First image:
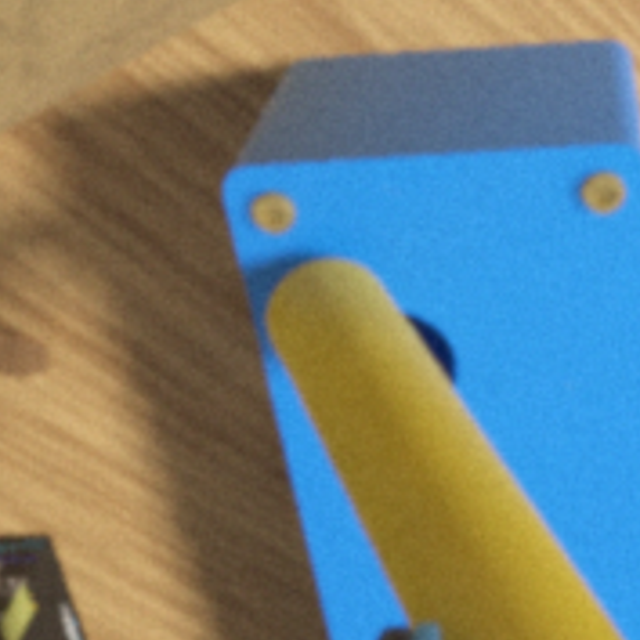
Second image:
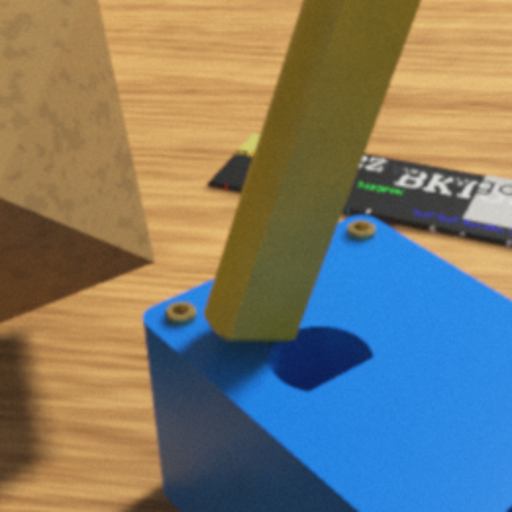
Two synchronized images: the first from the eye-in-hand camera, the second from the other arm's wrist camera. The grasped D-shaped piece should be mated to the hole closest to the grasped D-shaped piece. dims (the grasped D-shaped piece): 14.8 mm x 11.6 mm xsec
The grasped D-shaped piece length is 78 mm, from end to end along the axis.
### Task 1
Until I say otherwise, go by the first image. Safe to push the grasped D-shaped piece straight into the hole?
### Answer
Not yet. Swing the grasped D-shaped piece's back end 21.6° to the left and 7.9° away from the viewer, pivoting on its leading end. Roll it 8.4° anticlockwise, as seen from its back end. Move the grasped D-shaped piece 10 mm to the right and 7 mm away from the viewer. Then slide it straight in.
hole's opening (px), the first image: [394, 366]
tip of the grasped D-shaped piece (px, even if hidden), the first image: [326, 311]
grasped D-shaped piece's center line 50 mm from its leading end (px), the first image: [463, 547]
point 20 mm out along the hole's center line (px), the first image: [375, 456]
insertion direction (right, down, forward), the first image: [-0.03, -0.57, 0.82]
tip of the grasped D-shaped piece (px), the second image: [247, 331]
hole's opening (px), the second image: [320, 358]
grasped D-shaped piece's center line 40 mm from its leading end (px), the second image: [335, 76]
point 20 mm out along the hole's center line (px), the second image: [324, 248]
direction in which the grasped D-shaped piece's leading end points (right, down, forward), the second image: [-0.28, 0.84, 0.47]
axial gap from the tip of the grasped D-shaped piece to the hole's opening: 3 mm
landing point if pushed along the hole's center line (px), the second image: [247, 344]
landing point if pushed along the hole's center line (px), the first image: [329, 301]
